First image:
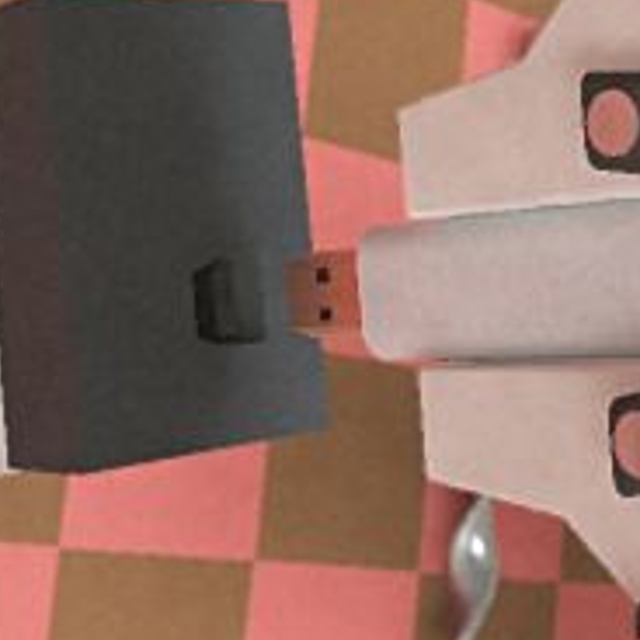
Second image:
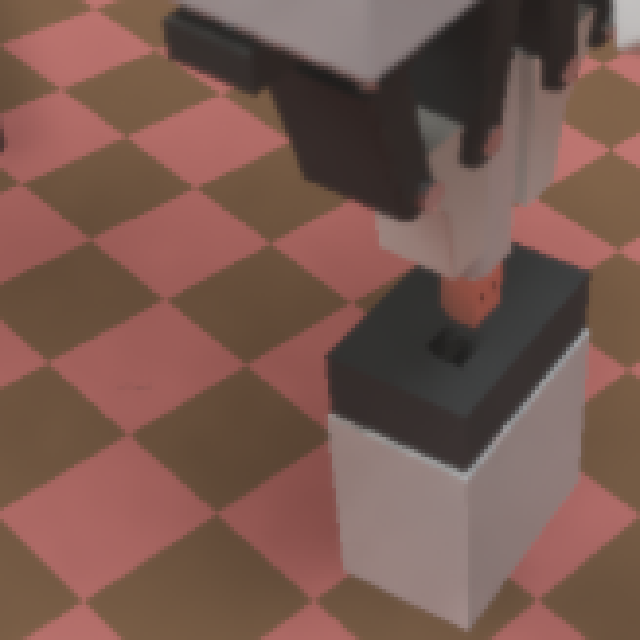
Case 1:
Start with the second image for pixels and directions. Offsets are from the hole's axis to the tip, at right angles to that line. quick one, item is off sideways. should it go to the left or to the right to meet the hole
to the left
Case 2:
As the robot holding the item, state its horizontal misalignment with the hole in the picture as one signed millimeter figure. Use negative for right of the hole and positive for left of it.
-2 mm
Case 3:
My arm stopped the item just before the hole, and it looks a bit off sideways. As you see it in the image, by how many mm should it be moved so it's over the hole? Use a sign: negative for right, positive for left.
+2 mm
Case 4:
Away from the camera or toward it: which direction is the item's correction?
Away from the camera.
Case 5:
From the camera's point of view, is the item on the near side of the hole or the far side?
The near side.
